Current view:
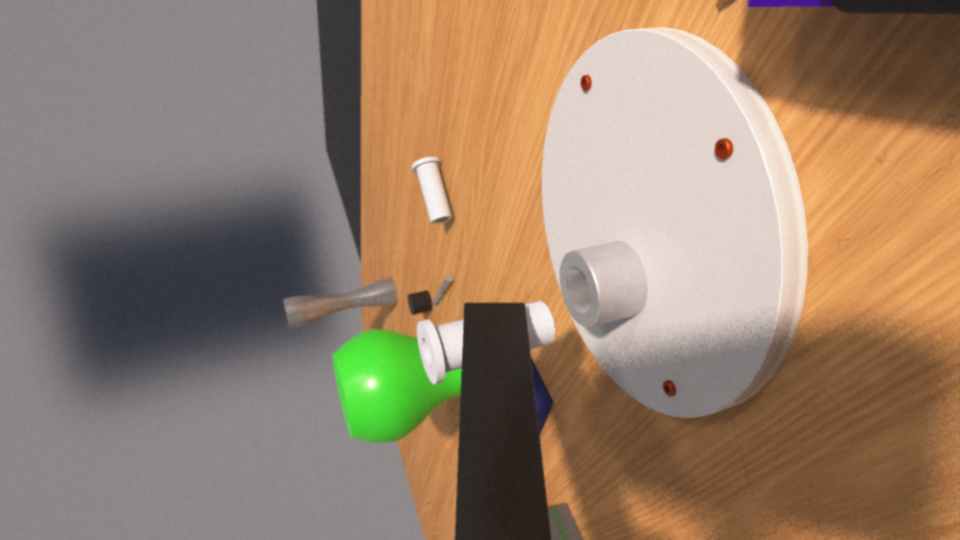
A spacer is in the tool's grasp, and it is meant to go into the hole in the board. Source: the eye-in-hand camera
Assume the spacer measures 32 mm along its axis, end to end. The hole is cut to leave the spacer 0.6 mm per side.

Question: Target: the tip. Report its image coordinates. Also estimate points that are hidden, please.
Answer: [544, 322]

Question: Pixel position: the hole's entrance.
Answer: [577, 289]

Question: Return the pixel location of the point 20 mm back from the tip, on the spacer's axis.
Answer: [473, 340]

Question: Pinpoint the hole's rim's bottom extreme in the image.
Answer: [584, 313]

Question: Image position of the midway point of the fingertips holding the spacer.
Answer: [494, 330]

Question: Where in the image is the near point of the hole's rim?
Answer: [589, 286]

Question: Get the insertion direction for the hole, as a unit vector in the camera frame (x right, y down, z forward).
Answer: [0.93, -0.20, 0.32]

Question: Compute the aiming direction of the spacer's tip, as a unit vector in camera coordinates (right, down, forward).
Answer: [0.93, -0.20, 0.32]

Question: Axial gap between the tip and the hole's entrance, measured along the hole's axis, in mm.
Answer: 11 mm

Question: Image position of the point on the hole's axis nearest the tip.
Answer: [541, 298]

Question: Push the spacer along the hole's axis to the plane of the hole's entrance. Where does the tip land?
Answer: [579, 313]

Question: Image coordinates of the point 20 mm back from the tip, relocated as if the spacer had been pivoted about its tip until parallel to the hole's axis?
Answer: [473, 340]

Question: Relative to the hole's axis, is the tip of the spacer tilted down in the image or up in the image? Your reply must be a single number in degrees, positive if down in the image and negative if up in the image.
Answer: 0

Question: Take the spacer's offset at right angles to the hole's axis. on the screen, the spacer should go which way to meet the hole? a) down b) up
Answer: b

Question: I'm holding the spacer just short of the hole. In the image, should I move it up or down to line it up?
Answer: up

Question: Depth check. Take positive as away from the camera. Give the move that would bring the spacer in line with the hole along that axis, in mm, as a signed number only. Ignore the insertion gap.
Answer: -2

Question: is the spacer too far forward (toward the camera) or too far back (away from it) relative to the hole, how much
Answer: too far back, 2 mm
